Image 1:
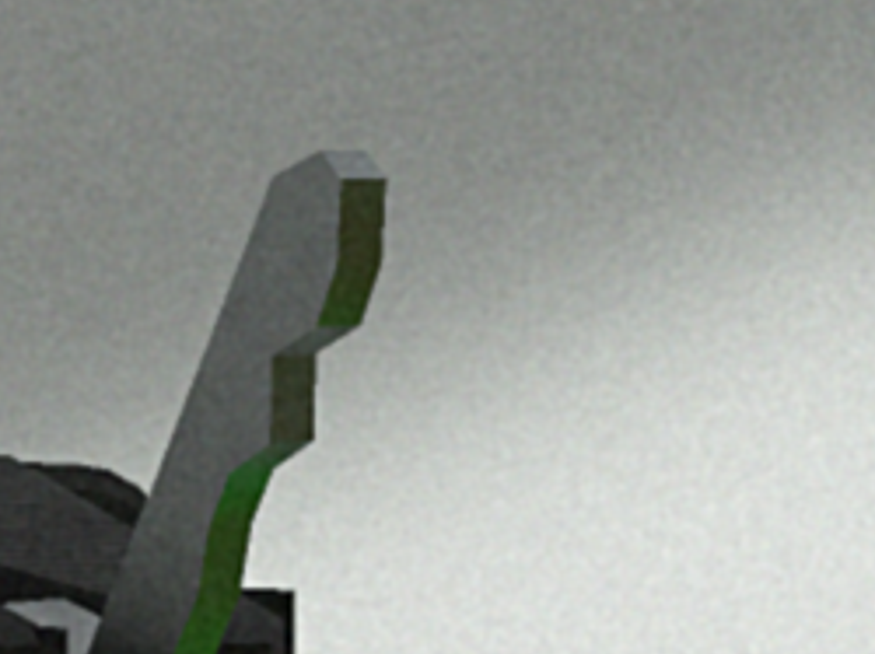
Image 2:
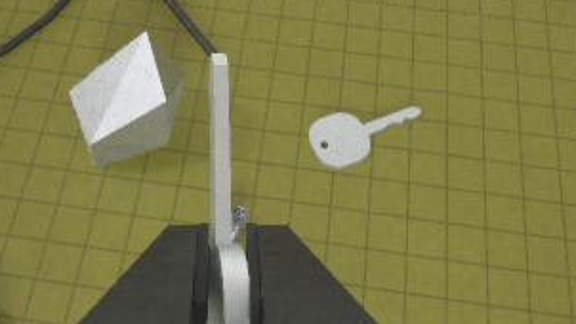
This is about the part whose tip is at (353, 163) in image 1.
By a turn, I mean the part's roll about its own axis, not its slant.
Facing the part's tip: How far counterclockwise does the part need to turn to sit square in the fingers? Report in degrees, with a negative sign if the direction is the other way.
-8
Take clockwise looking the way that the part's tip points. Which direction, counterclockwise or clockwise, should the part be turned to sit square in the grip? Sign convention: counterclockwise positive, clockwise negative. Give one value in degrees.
8
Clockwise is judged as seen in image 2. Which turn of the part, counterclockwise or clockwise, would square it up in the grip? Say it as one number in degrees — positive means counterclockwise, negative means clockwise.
8
